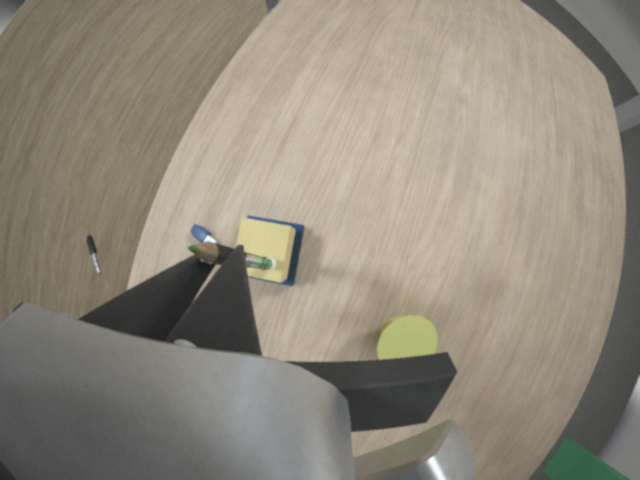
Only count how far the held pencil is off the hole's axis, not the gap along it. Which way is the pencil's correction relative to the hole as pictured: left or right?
Left

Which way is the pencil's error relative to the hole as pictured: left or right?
Right

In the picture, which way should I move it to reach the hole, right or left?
left

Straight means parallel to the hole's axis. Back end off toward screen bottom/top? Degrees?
Toward screen top, 4°

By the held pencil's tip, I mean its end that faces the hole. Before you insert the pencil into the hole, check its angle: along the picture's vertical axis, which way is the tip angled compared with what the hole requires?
Down

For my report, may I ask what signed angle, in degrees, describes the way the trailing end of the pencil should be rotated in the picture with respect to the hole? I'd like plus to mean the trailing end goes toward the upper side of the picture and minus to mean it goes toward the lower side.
-4°
